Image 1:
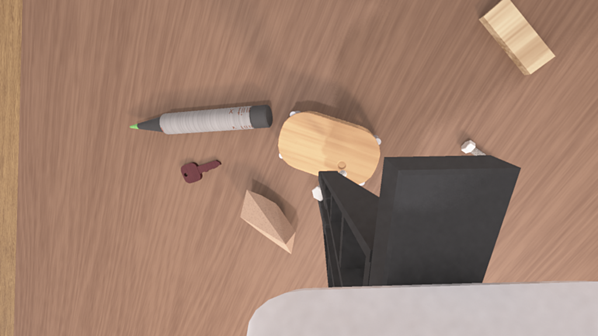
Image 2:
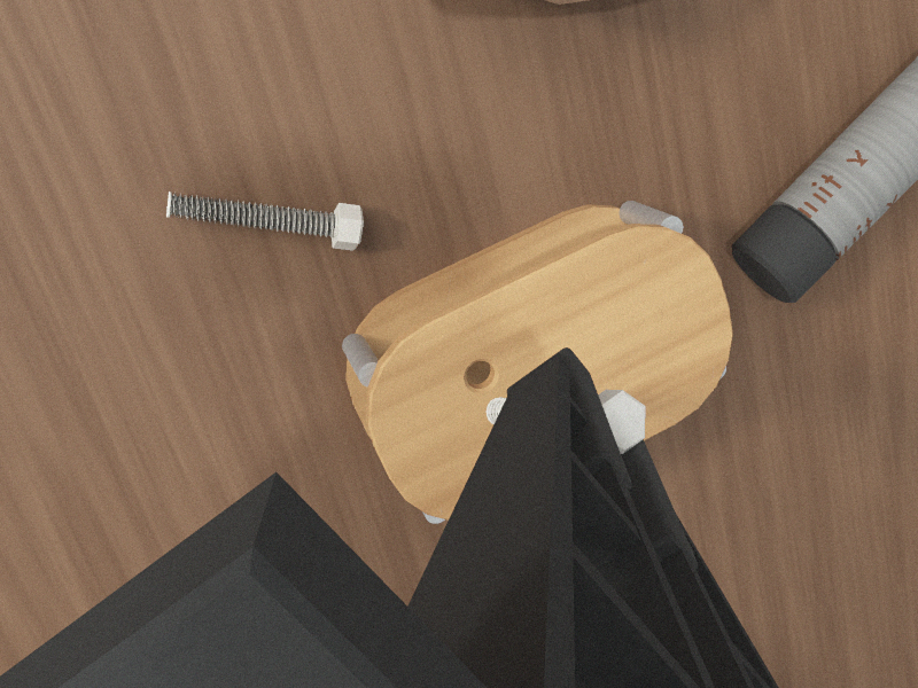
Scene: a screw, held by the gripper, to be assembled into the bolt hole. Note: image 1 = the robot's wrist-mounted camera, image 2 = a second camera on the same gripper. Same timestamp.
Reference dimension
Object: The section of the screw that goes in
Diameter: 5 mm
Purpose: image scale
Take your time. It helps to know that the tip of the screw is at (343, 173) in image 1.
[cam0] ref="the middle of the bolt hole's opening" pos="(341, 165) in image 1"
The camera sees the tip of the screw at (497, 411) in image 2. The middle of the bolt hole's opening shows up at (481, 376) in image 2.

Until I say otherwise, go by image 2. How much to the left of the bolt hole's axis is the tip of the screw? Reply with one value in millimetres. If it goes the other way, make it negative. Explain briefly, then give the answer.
Tip at (497, 411), bolt hole at (481, 376)
Gap along the axis ≈ 17.4 mm
Pushed straight in, it lands at (469, 378)
Its miss has a component of 11.9 px to the left
Scale that way ≈ 5.1 px/mm
Offset = 11.9 / 5.1 = 2.3 mm
=> 2.3
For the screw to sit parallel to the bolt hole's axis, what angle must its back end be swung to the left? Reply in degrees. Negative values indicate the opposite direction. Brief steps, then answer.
Tip at (497, 411)
30 mm back along its center line: (599, 420)
If it were straight, that would be at (561, 485)
The difference has a component of 41.1 px to the right
At about 6.46 px/mm, that's 41.1 / 6.46 = 6.4 mm
Its back end leans asin(6.4 / 30) = 12° that way, so its tip points to the left
=> 12
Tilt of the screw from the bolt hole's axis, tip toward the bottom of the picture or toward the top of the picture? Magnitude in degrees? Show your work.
Tip at (497, 411)
30 mm back along its center line: (599, 420)
If it were straight, that would be at (561, 485)
The difference has a component of 55.2 px toward the top of the picture
At about 6.33 px/mm, that's 55.2 / 6.33 = 8.7 mm
Its back end leans asin(8.7 / 30) = 17° that way, so its tip points toward the bottom of the picture
=> down, 17°
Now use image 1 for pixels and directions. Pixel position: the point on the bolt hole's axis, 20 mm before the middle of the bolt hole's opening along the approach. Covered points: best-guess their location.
(340, 172)
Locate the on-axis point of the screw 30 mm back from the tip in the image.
(323, 190)
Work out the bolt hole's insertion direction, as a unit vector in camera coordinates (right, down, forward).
[0.21, -0.25, 0.95]
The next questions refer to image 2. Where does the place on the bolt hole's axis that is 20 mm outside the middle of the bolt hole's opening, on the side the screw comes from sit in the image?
(515, 414)
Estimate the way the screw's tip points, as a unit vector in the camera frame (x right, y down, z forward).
[-0.46, 0.02, 0.89]
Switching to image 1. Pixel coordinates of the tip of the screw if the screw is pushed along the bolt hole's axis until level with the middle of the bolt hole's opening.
(344, 166)
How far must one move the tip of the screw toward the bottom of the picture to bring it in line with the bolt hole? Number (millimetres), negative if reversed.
-1.3
